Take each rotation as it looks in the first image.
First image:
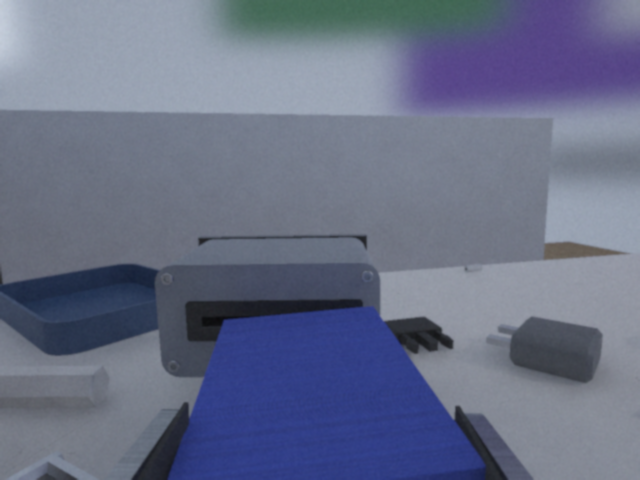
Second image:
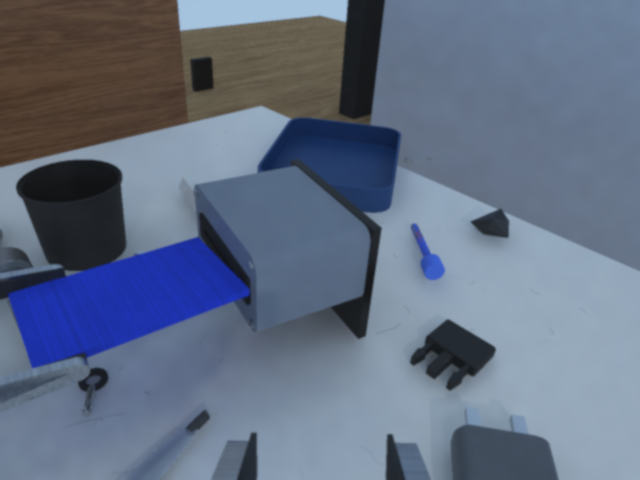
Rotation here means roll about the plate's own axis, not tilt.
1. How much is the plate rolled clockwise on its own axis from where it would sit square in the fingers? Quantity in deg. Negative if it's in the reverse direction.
-4
